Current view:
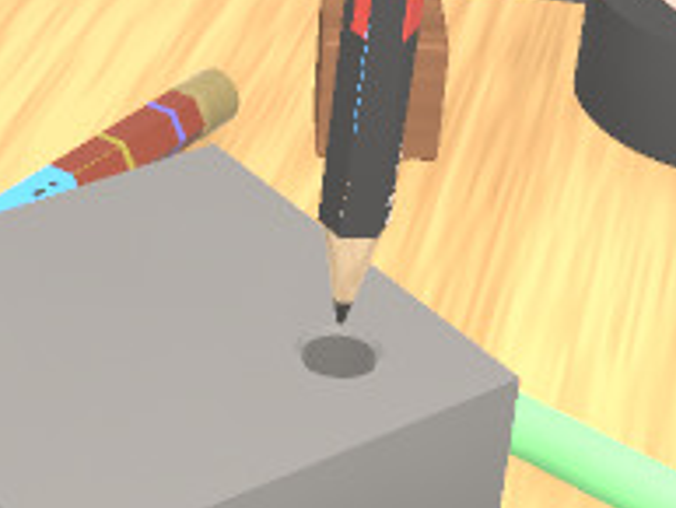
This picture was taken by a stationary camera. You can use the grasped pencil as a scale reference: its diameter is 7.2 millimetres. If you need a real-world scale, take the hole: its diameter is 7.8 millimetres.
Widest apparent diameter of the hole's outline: 76 px
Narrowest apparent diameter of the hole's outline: 44 px
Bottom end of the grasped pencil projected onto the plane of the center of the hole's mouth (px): (337, 350)
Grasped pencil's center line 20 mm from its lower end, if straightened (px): (354, 148)
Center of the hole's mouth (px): (339, 351)
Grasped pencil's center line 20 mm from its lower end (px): (363, 150)
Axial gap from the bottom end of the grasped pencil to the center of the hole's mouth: 3.6 mm
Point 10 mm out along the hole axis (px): (345, 268)
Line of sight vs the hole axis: 55 degrees
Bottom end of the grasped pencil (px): (340, 321)
